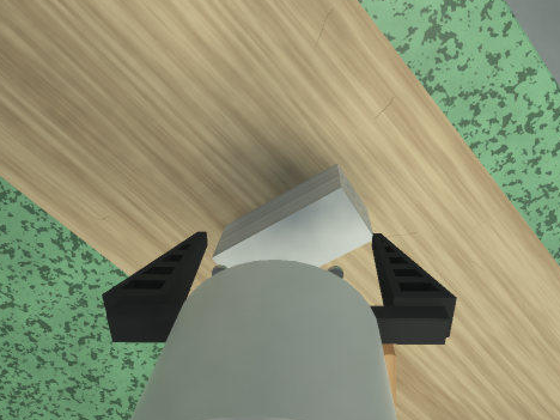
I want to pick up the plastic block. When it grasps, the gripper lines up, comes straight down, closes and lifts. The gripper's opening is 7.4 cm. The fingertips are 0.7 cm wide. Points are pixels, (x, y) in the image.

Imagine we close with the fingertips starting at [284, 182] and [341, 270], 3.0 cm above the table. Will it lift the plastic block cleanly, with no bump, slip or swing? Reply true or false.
true
